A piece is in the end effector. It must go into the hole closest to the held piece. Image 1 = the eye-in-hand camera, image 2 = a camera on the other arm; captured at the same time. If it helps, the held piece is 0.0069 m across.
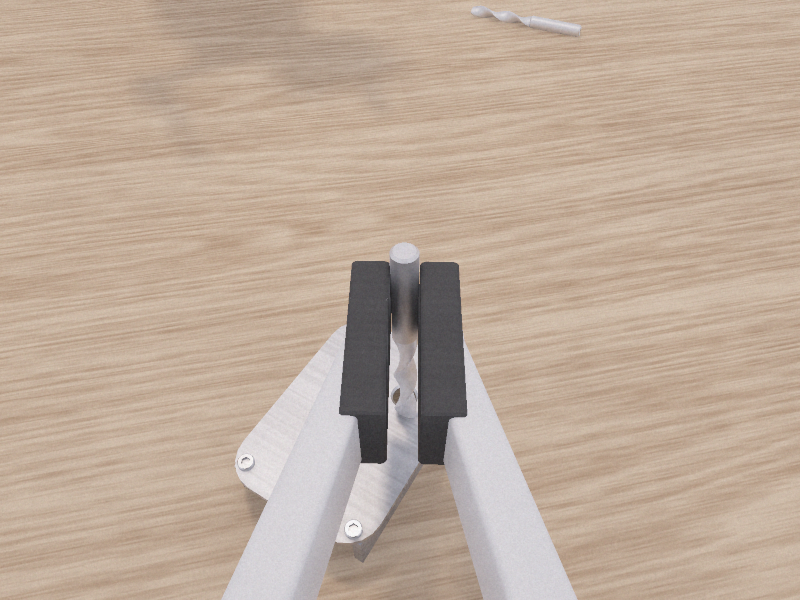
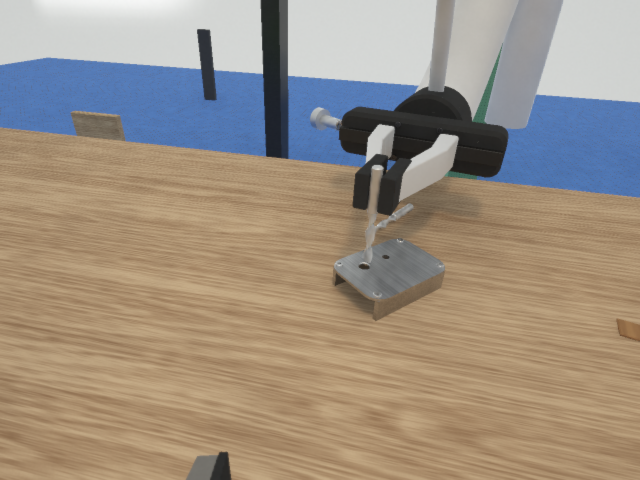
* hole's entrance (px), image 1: (404,395)
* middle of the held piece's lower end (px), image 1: (405,412)
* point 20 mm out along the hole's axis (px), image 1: (404,360)
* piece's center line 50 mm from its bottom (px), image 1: (404,305)
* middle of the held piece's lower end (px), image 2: (366,260)
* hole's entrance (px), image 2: (364,265)
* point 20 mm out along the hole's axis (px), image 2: (367,240)
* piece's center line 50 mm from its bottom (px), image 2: (374,195)
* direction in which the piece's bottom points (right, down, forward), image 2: [-0.03, 0.83, 0.56]
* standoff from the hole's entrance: 0.0 cm
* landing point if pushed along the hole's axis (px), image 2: (366,261)
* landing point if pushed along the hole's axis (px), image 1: (405,413)

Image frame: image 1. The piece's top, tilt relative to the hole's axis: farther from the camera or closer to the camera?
farther

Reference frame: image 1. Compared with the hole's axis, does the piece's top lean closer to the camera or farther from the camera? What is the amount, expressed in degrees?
farther, 2 degrees

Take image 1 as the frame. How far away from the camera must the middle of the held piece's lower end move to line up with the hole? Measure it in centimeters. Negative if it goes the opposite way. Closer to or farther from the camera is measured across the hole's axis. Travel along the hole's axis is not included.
0.6

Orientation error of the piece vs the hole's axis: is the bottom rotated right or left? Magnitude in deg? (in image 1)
right, 1 degree

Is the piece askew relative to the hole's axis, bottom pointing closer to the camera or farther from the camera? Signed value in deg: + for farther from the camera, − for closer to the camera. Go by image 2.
2

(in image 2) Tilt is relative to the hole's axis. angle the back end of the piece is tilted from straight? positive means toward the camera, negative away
+2°
